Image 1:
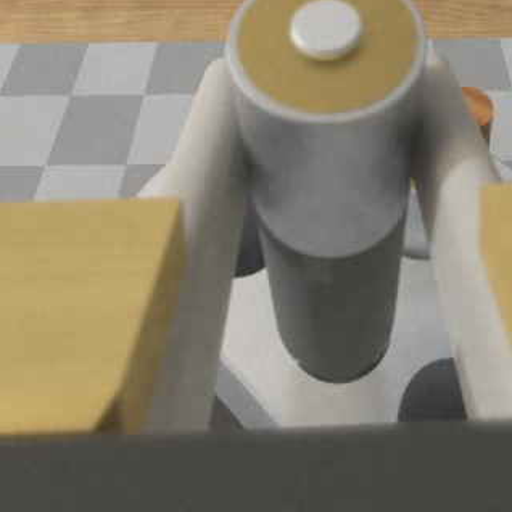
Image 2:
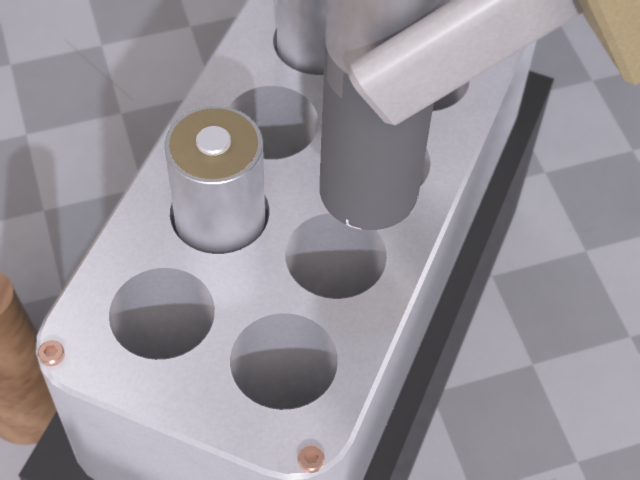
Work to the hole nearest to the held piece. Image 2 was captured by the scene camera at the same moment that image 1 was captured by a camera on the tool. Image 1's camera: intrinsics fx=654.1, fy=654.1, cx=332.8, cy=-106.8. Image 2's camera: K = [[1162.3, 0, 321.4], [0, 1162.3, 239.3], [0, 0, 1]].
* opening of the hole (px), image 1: (337, 316)
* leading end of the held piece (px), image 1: (335, 307)
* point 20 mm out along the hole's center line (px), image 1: (336, 269)
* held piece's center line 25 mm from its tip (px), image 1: (332, 233)
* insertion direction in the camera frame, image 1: [0.01, 0.78, 0.63]
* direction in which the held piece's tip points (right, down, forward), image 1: [0.01, 0.78, 0.63]
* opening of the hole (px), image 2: (335, 254)
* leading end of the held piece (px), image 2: (369, 189)
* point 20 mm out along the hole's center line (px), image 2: (339, 196)
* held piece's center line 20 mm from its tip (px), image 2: (375, 121)
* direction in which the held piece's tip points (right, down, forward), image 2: [-0.02, 0.54, 0.84]
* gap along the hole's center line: 20 mm
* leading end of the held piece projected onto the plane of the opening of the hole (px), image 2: (362, 249)
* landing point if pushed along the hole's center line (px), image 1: (336, 352)
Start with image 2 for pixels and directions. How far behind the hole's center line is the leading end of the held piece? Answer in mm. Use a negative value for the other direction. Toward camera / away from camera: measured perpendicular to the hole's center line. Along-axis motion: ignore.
+2
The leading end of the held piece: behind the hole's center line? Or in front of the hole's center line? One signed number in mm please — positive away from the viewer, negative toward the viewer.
+2
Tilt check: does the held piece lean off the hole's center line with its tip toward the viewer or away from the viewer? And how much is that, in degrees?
0 deg
